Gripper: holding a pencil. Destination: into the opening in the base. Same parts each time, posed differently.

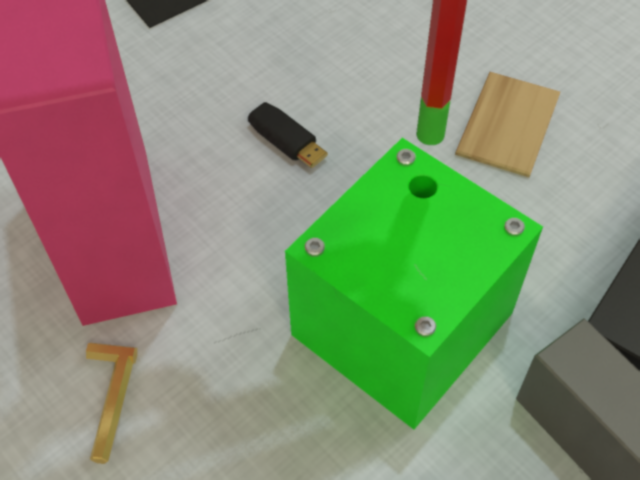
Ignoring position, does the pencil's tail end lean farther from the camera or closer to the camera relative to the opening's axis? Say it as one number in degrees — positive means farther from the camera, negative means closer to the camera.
0

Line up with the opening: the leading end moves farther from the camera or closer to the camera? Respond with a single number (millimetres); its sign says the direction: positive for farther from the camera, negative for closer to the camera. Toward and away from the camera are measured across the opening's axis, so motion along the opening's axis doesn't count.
0.0

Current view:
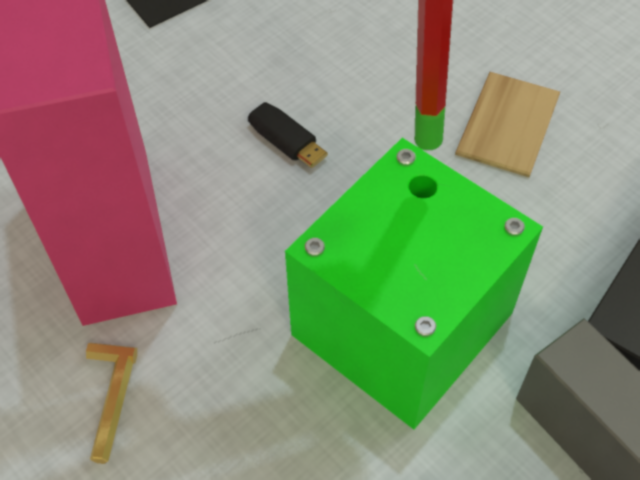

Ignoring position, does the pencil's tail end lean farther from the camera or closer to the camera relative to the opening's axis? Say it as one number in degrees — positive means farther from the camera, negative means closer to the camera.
-4

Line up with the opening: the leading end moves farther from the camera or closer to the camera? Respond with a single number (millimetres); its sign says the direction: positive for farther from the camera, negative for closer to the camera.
1.4

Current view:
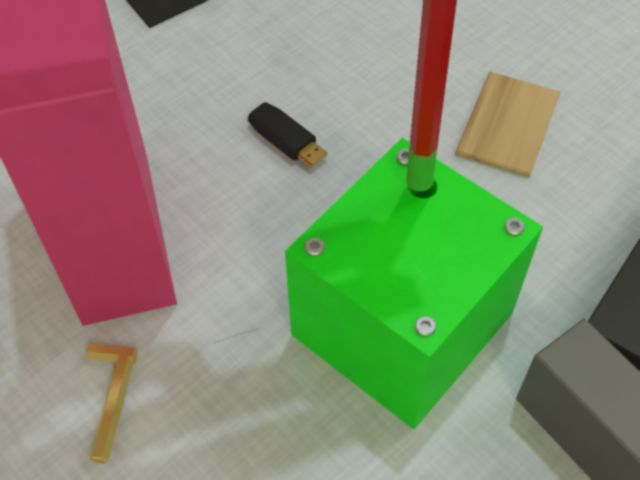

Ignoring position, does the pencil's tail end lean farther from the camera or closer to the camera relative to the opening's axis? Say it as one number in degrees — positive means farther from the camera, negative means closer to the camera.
2

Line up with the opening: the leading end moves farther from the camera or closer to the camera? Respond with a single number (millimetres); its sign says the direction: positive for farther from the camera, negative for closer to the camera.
1.6

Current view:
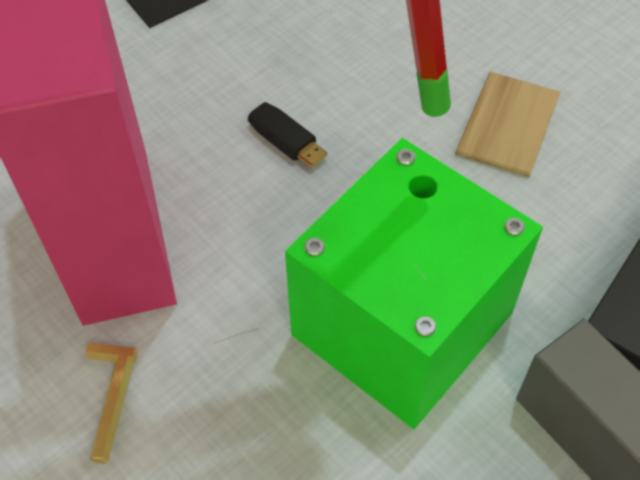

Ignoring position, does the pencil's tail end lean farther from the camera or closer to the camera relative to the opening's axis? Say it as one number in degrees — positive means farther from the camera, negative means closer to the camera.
-5

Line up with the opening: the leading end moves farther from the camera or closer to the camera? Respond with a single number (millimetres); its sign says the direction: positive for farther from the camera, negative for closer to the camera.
-1.4

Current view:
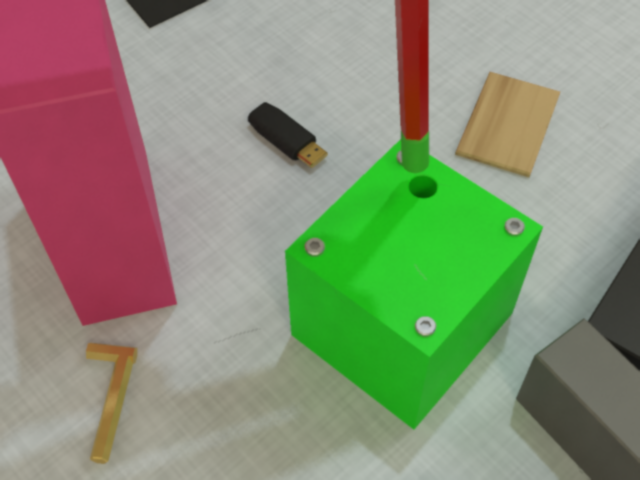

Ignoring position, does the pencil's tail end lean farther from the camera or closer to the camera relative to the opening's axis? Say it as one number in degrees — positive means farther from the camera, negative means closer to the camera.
-2

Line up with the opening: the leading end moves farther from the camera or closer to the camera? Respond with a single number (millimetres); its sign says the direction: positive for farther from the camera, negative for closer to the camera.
-0.5
